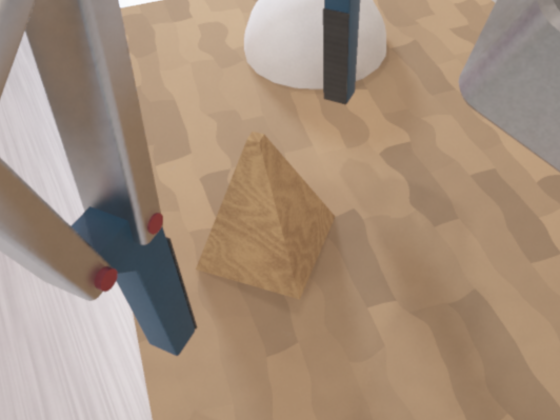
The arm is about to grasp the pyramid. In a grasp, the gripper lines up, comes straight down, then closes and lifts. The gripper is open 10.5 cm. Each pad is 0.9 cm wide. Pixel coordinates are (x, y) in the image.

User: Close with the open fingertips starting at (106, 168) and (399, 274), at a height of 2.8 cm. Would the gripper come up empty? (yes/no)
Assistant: yes
